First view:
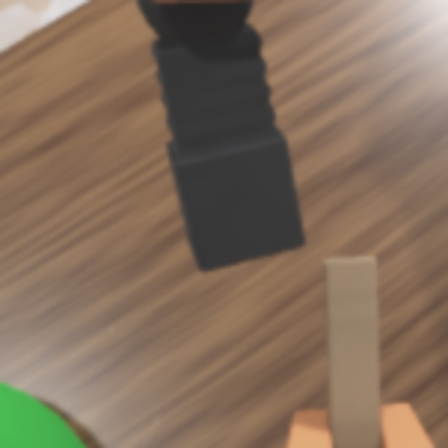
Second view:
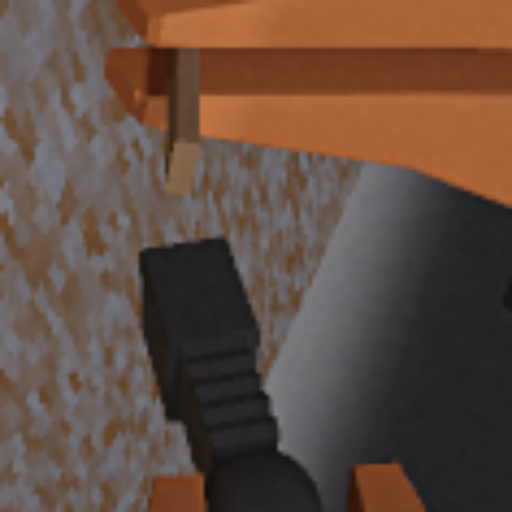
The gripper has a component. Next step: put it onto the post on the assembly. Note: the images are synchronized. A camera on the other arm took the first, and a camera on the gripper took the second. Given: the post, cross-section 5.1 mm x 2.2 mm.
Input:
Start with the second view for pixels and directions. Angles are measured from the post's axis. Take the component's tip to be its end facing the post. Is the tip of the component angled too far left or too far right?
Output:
Too far left
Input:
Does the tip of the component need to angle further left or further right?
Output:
Further right
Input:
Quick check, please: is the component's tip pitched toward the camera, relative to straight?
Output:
Yes
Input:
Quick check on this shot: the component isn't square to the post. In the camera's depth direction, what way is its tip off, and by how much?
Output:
Toward the camera, 11°
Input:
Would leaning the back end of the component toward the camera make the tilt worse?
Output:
No
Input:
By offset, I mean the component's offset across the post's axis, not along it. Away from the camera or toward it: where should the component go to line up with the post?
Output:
Toward it
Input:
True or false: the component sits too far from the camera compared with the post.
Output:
True
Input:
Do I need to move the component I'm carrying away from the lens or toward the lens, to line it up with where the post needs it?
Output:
I need to move it toward the lens.
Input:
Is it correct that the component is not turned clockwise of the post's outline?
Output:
Yes
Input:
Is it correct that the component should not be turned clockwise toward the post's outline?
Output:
No
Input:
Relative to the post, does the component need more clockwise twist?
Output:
Yes.
